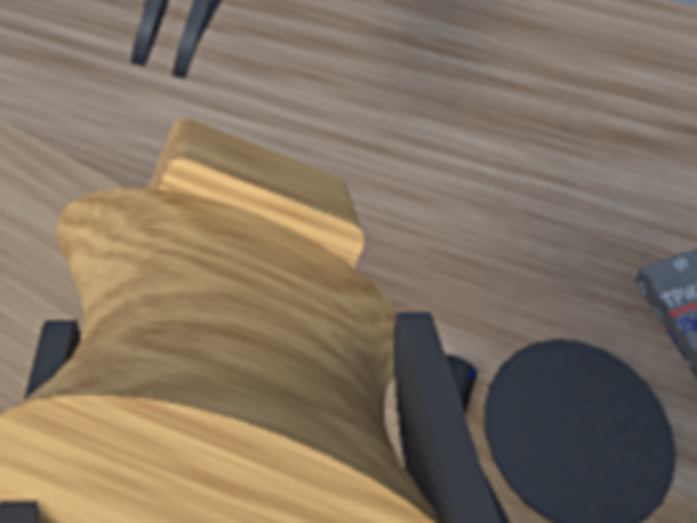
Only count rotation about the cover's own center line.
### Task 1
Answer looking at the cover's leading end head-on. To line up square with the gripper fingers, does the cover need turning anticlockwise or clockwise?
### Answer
clockwise
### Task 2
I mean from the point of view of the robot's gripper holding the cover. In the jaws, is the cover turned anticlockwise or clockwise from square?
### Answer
clockwise
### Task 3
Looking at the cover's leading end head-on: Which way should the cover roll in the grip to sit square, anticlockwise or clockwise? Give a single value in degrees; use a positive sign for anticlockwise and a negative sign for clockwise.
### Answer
-24
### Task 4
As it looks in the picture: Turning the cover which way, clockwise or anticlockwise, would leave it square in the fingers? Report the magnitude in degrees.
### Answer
anticlockwise, 24°
